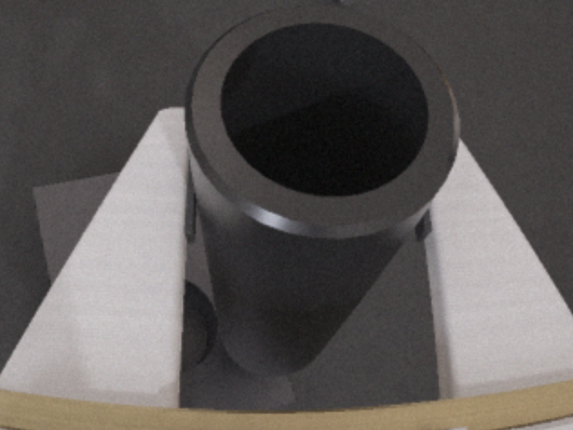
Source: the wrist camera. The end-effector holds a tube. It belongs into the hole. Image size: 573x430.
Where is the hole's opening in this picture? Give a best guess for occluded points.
[166, 323]
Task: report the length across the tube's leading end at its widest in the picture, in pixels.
108 px
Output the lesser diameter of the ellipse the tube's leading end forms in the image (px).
103 px
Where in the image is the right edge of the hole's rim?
[217, 327]
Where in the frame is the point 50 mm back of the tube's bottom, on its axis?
[284, 284]
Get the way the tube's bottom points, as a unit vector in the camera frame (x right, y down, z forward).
[0.00, 0.58, 0.81]
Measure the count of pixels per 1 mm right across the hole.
2.7
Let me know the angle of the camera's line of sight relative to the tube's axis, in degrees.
13 degrees
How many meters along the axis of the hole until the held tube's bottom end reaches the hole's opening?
Unclear when looking along the axis: roughly 0.0060 to 0.0290 m. A look from the side would help.
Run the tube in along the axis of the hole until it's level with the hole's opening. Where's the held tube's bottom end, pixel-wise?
[259, 335]
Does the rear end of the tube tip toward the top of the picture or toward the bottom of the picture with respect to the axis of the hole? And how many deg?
Up, 1 degree
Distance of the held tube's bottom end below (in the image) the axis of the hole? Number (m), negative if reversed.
0.0024
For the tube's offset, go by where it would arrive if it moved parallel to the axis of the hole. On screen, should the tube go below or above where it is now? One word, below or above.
above
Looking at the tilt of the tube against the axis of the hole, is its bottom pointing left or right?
Right
